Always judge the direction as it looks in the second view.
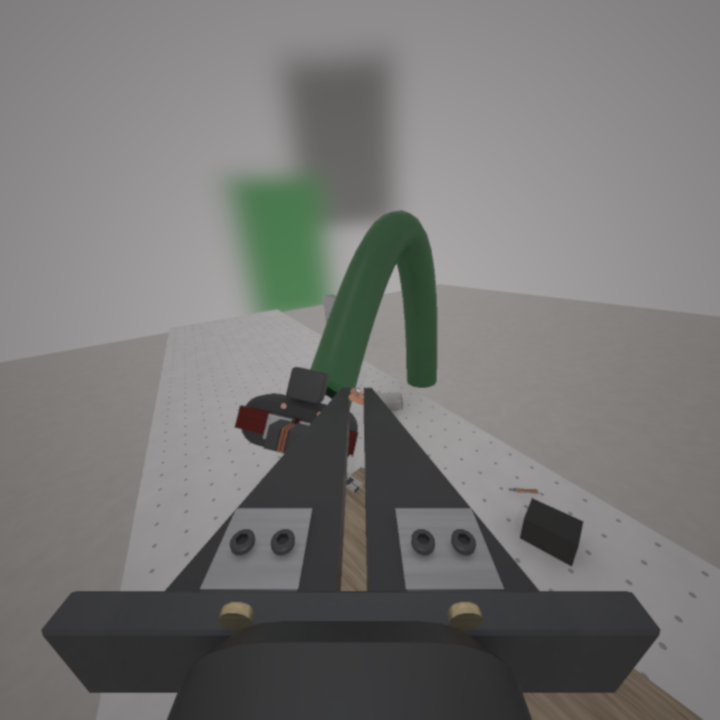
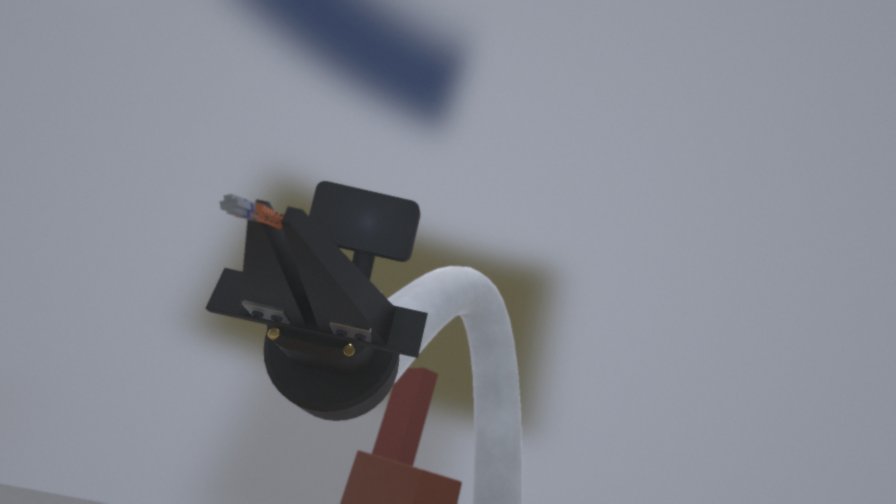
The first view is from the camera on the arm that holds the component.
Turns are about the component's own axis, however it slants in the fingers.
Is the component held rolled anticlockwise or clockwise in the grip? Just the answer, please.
anticlockwise
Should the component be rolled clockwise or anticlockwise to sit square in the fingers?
clockwise
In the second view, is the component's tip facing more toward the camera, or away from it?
toward
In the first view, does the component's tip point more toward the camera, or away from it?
away
